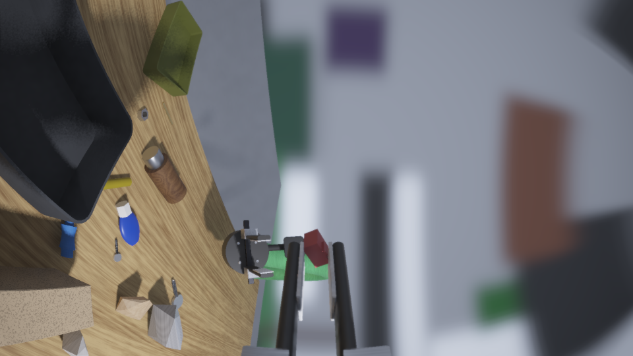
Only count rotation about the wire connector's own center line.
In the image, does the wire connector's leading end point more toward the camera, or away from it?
away
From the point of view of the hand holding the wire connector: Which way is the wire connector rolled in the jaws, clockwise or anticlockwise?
anticlockwise
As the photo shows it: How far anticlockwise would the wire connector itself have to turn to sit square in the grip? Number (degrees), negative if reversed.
-26
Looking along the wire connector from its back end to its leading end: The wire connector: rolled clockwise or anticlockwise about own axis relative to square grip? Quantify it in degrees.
anticlockwise, 26°
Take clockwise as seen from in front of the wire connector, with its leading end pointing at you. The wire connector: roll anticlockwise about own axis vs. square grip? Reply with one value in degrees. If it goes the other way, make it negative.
-26
